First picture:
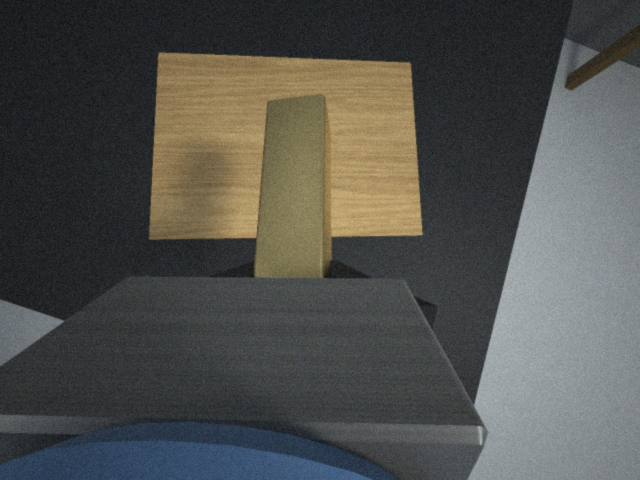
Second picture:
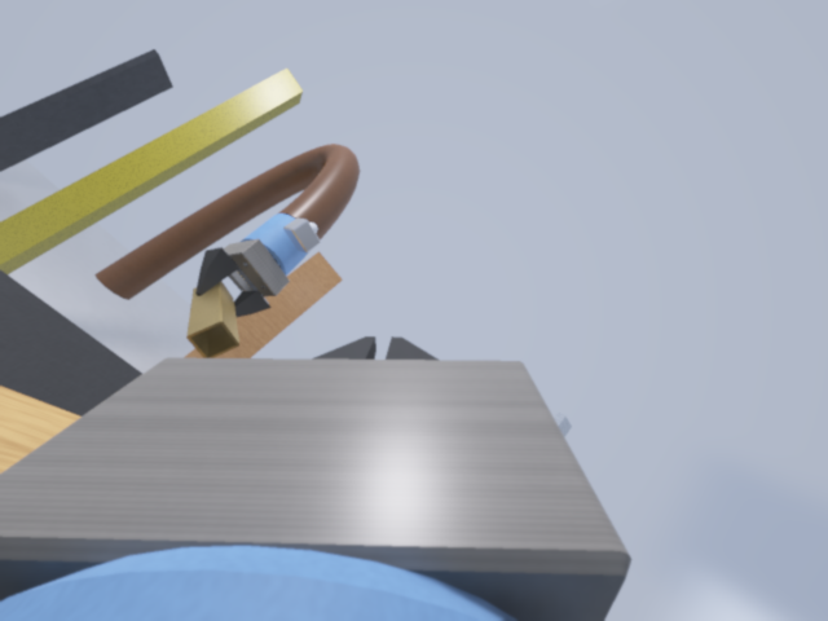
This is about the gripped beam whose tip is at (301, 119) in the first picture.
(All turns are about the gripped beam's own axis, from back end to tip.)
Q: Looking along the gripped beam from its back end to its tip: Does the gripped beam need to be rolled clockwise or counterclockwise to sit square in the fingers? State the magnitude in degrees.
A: Clockwise, 8°
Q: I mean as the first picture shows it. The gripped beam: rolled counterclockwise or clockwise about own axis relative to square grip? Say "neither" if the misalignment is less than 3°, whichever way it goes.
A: Counterclockwise
